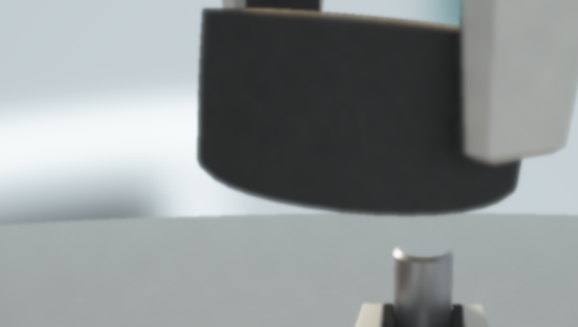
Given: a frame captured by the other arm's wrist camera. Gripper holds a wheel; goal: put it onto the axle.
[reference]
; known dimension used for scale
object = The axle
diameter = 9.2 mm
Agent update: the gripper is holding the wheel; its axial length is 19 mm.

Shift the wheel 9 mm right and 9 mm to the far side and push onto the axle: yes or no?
No. Swing the wheel's rear end 6 degrees left and 3 degrees to the far side, pivoting on its leading end. Then make that move, and guide it straight on.
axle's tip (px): (423, 248)
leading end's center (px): (357, 165)
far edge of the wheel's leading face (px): (364, 134)
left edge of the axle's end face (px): (397, 248)
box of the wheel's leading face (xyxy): [196, 132, 516, 218]
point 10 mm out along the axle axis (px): (424, 184)
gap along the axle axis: 15 mm
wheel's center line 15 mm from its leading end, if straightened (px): (356, 51)
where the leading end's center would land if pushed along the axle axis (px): (359, 269)
